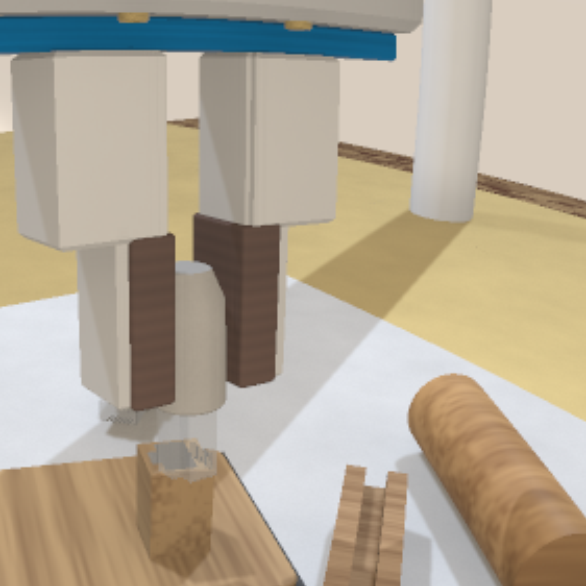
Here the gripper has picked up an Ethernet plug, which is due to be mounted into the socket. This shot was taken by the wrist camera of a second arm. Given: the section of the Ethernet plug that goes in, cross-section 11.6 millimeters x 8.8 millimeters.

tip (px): (187, 468)
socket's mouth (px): (175, 455)
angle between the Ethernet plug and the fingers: 1.7°
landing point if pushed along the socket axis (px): (187, 485)

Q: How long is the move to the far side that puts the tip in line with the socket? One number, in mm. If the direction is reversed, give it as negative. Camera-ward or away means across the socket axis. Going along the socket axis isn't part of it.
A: 12.4

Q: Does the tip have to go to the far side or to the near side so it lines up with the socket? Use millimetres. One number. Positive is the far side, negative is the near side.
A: 12.4

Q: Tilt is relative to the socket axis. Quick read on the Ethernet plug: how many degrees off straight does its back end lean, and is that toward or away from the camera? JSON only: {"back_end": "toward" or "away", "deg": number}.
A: {"back_end": "away", "deg": 3.6}

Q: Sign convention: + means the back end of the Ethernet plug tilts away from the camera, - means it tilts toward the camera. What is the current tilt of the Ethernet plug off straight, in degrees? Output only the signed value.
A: +3.6

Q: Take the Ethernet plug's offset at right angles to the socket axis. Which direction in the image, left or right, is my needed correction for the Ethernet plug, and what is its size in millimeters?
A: Left, 2.8 mm

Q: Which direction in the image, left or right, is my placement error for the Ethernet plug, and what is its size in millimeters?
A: Right, 2.8 mm

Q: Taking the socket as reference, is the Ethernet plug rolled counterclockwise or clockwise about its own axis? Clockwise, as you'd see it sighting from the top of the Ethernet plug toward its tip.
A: counterclockwise

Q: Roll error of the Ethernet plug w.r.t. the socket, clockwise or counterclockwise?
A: counterclockwise
